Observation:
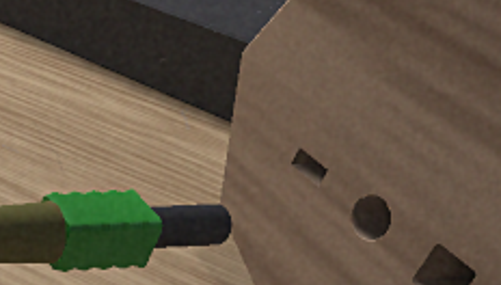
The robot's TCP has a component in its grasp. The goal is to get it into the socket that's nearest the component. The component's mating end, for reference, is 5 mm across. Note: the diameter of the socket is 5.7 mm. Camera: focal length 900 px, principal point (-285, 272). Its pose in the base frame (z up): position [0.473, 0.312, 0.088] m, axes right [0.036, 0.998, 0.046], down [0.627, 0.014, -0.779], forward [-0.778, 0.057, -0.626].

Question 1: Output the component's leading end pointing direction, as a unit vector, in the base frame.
[-0.10, 0.99, 0.00]

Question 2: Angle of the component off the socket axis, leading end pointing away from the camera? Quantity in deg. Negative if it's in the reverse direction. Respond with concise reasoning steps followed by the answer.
If it were straight, the component would be seen about 53° from end-on
It's seen about 53° from end-on
Its back end leans 53 - 53 = 0°
=> 0

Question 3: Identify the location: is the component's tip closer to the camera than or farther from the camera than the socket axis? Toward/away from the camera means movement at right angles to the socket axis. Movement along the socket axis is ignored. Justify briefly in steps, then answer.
Leading end at (217, 224), socket at (370, 217)
Gap along the axis ≈ 23.3 mm
Pushed straight in, it lands at (389, 215)
Its miss has a component of 18.8 px closer to the camera
Scale that way ≈ 6.95 px/mm
Offset = 18.8 / 6.95 = 2.7 mm
=> Closer

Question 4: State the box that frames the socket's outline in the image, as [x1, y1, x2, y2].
[351, 195, 390, 240]

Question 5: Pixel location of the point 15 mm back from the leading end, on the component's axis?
(102, 229)

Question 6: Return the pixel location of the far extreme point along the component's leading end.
(203, 225)

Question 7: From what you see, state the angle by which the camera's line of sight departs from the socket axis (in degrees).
46

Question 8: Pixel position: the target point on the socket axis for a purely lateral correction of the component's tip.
(202, 226)

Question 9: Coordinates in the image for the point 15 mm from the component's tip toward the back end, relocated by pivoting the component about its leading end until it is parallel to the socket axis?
(102, 230)
